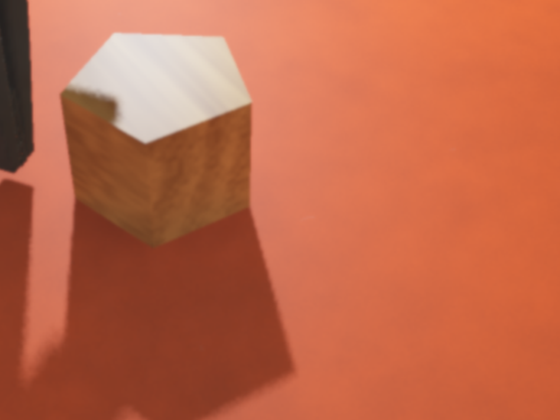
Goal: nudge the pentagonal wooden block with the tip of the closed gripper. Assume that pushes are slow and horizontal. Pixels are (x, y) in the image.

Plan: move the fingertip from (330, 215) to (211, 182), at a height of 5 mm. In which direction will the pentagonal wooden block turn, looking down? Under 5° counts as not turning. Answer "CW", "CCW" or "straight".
straight
